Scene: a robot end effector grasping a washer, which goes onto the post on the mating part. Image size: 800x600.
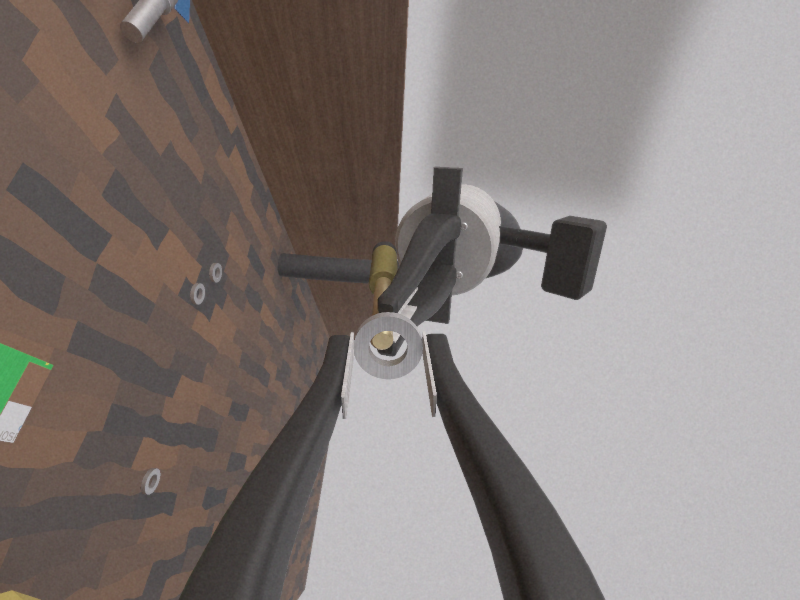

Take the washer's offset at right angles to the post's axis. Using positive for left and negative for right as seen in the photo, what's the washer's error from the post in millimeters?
-3 mm

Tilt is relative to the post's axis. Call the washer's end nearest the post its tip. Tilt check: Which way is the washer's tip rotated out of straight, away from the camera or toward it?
The tip is rotated 4° away from the camera.

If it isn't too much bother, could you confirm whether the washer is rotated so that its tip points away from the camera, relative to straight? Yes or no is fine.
Yes

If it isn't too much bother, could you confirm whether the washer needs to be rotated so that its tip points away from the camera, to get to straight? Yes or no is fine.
No
